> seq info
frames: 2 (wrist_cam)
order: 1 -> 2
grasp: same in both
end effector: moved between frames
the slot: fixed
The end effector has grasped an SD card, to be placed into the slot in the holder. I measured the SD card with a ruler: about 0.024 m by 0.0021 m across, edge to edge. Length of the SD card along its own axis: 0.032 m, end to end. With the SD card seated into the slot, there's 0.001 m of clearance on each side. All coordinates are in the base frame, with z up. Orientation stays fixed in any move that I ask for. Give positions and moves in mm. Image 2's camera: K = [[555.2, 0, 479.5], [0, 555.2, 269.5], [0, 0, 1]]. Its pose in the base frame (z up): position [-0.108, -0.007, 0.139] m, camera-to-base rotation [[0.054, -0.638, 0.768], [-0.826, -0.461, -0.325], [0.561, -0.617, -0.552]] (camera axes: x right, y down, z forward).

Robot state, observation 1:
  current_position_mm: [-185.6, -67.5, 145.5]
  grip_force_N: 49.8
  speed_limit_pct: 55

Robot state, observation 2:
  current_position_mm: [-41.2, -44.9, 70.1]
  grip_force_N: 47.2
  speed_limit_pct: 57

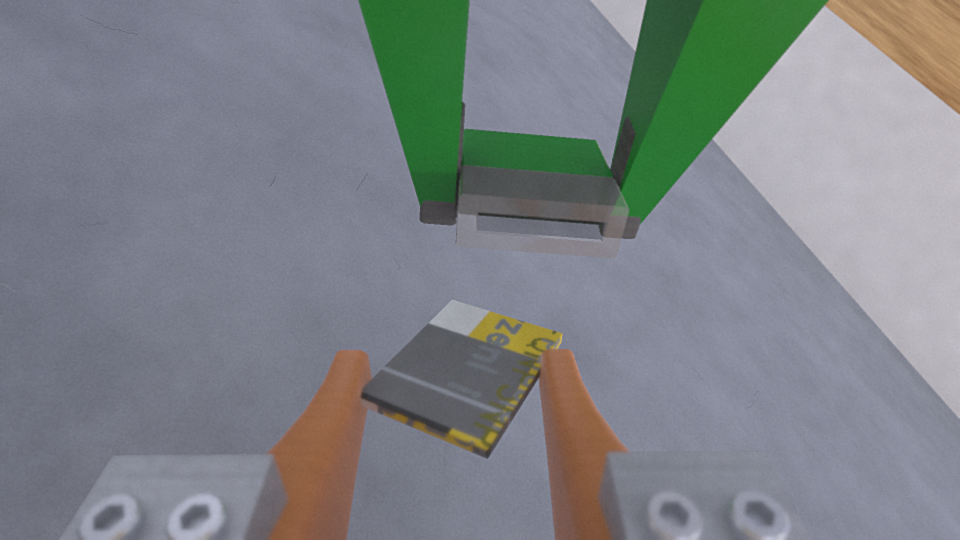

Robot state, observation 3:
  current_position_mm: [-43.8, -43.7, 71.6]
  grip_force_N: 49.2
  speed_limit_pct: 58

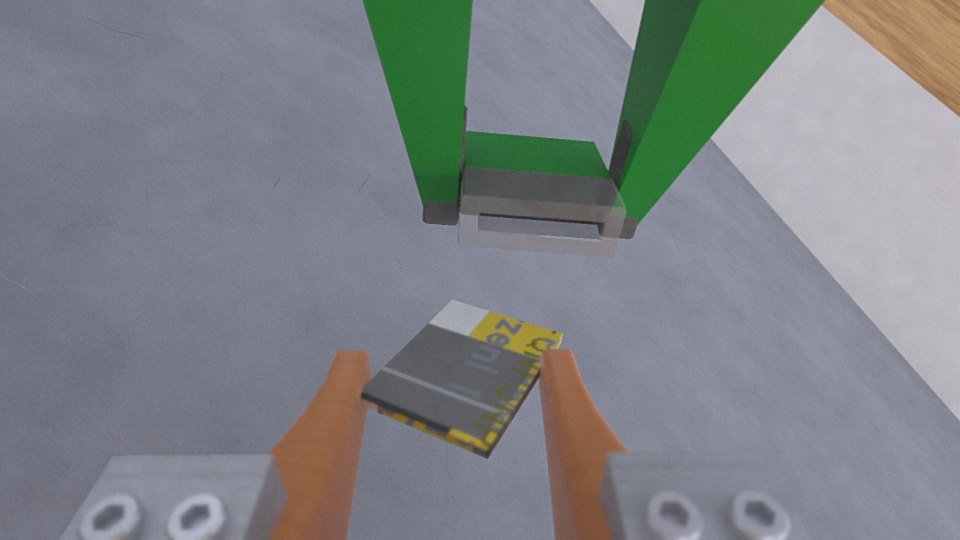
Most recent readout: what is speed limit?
58%

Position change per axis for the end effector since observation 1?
[141.8, 23.8, -73.9]
